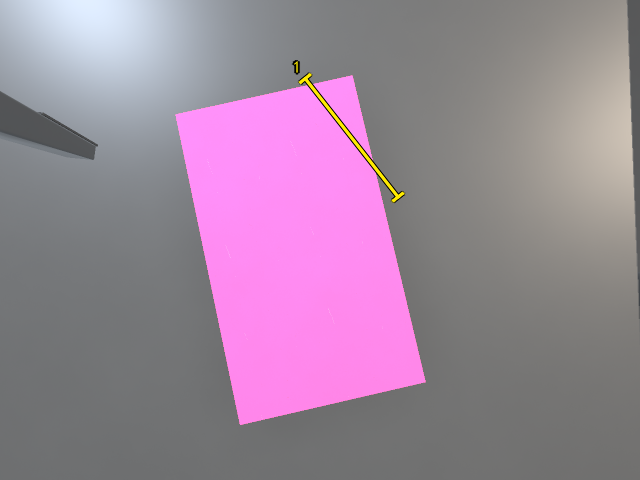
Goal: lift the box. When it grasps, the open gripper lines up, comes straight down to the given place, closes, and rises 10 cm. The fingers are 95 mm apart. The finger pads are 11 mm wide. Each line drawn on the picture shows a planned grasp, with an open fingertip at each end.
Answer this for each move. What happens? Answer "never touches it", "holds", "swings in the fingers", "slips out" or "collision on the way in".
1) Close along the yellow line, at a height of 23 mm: slips out
